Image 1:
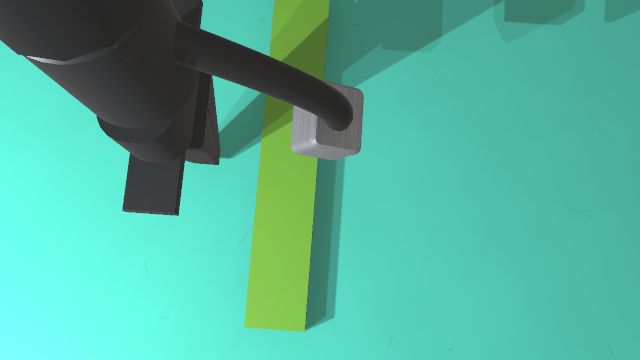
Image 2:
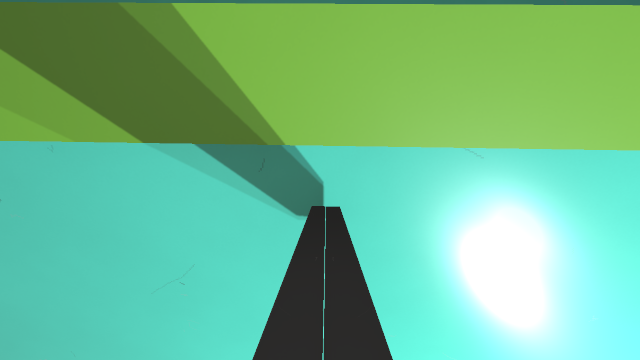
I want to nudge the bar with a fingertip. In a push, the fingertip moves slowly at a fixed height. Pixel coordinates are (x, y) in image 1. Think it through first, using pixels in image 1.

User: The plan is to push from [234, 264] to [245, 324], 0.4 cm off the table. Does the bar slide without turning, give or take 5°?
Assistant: Center of mass: [289, 154]
Looking along the push, its line passes 4.7 cm right of the center of mass.
The fingertip meets that side 74° from head-on, so it slides along it, and the force ends up near the center of mass.
Answer: Yes
